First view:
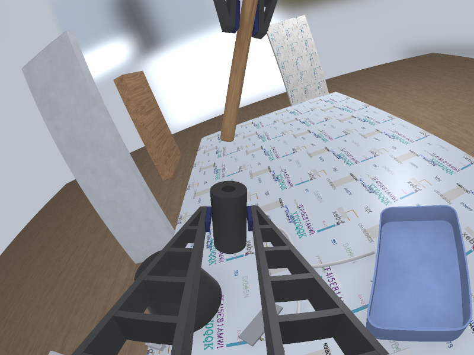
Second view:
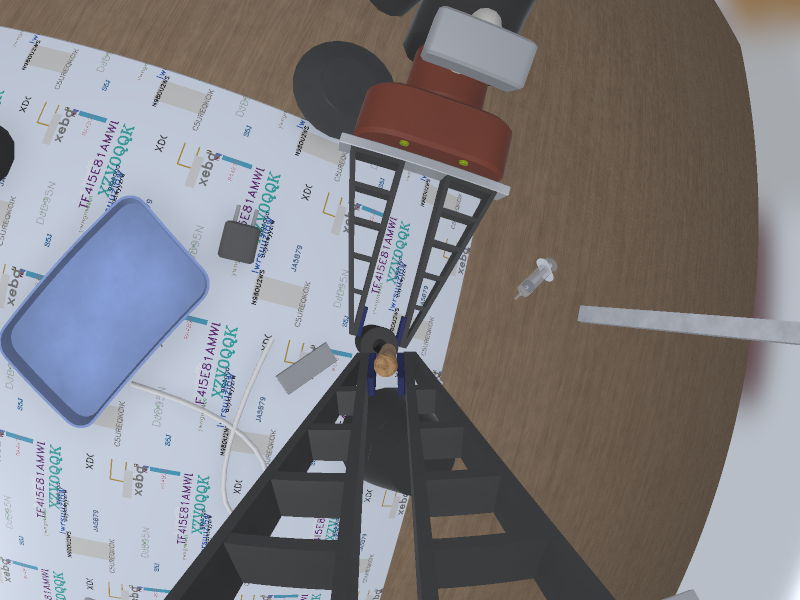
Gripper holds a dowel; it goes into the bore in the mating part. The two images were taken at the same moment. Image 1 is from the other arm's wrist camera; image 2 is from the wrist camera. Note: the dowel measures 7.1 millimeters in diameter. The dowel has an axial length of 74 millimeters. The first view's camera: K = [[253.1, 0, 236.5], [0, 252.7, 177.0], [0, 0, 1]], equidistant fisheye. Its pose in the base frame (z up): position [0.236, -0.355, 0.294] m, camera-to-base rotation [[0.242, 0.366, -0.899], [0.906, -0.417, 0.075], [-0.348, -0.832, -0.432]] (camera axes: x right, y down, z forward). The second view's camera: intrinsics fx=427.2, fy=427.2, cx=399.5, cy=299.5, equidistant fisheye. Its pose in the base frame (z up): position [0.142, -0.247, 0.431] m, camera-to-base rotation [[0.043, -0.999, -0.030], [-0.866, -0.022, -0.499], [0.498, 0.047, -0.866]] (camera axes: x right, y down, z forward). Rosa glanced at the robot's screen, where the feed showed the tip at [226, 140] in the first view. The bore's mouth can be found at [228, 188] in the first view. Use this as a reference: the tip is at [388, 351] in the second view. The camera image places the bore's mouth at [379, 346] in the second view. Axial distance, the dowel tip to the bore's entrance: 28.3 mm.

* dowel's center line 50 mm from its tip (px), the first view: [242, 41]
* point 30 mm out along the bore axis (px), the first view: [227, 136]
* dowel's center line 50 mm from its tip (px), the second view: [386, 359]
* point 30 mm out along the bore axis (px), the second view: [388, 351]
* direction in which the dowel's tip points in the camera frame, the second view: [-0.02, 0.06, 1.00]
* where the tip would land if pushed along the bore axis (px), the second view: [380, 346]
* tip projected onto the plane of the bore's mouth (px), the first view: [228, 188]
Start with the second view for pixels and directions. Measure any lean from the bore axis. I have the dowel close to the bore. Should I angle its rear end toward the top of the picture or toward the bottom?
Bottom
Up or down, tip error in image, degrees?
Down 2°
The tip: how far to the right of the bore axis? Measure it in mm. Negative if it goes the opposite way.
+0.3
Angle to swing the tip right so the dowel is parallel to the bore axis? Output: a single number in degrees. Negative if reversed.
-9
